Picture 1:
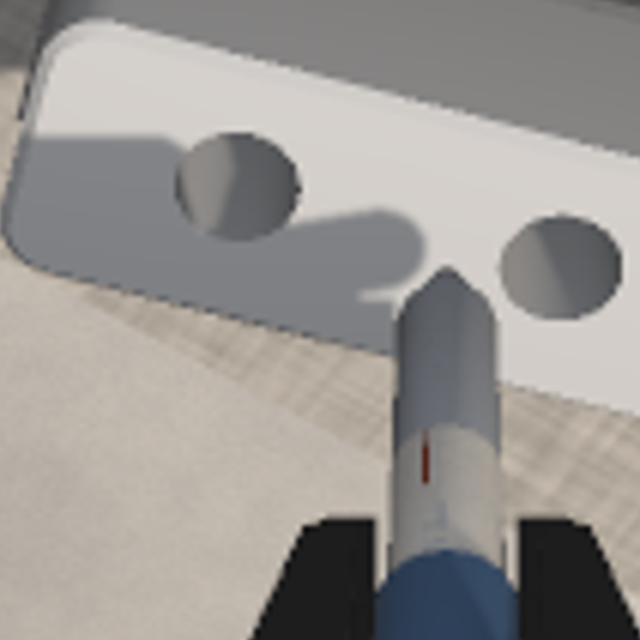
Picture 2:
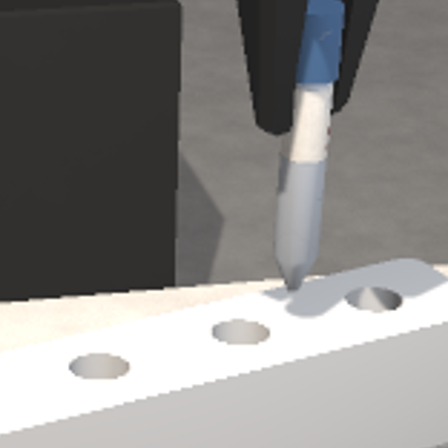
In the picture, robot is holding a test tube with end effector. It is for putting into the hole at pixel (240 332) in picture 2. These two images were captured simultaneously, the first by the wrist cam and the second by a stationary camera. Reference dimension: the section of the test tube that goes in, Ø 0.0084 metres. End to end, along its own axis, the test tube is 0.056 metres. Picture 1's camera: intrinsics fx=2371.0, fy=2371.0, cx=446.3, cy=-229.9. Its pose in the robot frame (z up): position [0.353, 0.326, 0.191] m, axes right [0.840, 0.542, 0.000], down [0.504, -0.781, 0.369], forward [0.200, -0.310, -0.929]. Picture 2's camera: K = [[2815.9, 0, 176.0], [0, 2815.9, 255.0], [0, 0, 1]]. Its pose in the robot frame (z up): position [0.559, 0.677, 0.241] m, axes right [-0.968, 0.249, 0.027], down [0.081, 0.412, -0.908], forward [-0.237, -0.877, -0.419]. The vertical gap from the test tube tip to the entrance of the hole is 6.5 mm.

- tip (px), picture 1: (446, 277)
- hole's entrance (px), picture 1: (561, 268)
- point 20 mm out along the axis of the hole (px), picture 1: (572, 407)
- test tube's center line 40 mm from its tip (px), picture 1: (446, 582)
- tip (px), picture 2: (292, 289)
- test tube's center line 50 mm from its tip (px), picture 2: (313, 37)
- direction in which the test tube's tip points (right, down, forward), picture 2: [-0.06, 0.89, 0.44]
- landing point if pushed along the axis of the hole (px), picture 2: (290, 321)
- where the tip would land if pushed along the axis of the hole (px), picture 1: (446, 235)
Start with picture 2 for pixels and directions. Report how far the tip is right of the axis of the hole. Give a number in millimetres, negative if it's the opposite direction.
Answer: 9.2
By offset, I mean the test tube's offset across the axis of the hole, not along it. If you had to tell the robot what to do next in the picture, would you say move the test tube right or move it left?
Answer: I'd say move it left.
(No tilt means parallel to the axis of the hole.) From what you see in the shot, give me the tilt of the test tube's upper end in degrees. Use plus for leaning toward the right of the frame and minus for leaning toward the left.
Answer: 2°
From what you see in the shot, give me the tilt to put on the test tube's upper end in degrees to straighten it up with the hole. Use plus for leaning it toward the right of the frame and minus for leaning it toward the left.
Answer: -2°
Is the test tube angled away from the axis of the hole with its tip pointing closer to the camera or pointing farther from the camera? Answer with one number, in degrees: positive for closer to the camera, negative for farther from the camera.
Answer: -1
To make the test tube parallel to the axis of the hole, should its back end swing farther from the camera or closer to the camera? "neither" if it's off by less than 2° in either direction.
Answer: neither
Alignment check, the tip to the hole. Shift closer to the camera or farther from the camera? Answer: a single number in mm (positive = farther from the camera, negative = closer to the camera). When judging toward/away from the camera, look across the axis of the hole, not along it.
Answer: -5.6
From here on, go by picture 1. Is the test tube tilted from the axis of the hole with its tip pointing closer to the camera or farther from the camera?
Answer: farther
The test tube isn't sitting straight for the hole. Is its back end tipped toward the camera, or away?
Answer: Toward
